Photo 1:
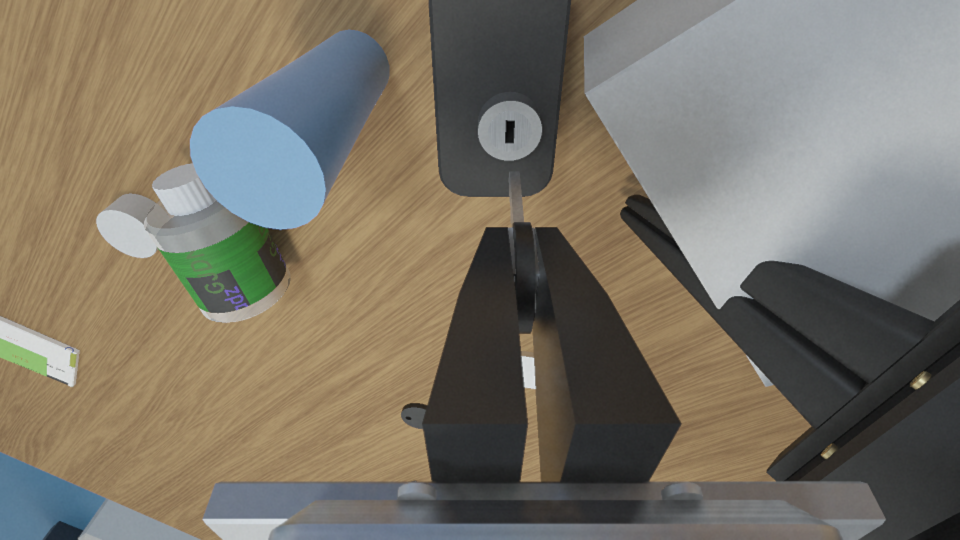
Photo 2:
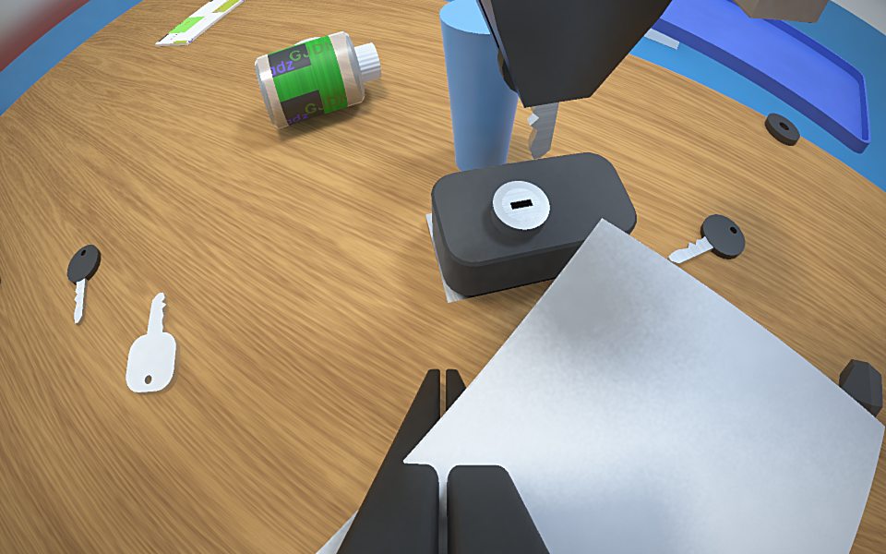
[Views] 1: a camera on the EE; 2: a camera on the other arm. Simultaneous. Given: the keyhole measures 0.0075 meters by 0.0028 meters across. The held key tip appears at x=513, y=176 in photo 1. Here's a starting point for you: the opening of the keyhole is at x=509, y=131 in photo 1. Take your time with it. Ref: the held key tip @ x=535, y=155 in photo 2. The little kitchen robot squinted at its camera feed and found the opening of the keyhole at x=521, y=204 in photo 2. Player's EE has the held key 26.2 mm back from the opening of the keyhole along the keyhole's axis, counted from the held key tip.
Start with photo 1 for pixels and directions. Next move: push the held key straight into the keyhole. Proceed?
Not yet. Tilt the held key's back end 5 deg nearer to the camera, pivoting on its tip. Then guide it straight in.
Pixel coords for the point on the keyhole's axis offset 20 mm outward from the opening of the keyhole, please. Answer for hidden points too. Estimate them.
x=512, y=164
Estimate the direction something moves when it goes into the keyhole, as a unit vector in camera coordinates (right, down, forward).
[0.01, -0.66, 0.75]
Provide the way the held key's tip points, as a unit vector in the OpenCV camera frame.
[0.00, -0.72, 0.70]
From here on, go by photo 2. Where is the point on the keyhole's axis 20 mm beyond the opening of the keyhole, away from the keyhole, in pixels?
x=531, y=168
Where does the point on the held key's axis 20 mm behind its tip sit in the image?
x=543, y=107
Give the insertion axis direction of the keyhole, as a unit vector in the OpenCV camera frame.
[0.00, 0.40, 0.92]
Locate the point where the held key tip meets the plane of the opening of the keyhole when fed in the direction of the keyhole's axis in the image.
x=521, y=204
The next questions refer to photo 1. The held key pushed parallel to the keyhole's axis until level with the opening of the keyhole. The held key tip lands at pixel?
x=509, y=131
